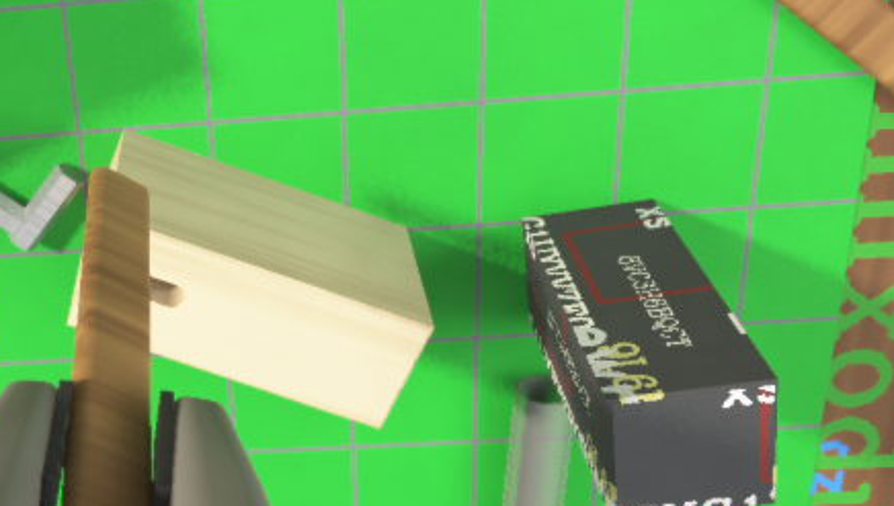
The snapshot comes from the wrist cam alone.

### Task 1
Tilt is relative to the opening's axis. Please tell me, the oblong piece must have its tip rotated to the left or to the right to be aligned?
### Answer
To the right.
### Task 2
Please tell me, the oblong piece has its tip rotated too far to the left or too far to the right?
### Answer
Too far to the left.
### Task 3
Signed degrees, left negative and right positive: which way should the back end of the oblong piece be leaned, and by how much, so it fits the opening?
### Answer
-3°
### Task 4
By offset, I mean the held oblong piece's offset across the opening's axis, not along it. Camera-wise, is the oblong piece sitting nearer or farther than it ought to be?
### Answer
nearer
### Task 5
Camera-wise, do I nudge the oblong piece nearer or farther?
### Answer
farther
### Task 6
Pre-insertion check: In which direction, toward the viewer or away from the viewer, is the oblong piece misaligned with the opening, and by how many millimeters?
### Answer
Toward the viewer, 16.9 mm
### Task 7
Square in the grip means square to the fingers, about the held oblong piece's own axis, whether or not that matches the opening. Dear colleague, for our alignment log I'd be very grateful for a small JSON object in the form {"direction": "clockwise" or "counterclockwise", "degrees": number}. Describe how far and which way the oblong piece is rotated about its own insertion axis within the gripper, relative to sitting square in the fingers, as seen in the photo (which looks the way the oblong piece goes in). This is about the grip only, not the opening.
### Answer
{"direction": "clockwise", "degrees": 24}
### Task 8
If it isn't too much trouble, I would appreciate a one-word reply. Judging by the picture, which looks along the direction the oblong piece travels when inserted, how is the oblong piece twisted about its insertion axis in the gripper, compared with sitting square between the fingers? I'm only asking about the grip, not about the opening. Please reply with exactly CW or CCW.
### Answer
CW
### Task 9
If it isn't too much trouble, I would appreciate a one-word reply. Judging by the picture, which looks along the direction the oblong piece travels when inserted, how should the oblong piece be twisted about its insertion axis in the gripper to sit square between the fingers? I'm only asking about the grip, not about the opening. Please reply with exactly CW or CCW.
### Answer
CCW
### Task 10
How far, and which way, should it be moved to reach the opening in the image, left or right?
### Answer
7.2 mm right
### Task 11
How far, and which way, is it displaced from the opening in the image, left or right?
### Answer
7.2 mm left
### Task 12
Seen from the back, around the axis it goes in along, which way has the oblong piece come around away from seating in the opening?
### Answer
Clockwise
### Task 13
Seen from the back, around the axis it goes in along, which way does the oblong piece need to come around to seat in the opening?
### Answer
Counterclockwise
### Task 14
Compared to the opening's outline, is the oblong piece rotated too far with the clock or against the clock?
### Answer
with
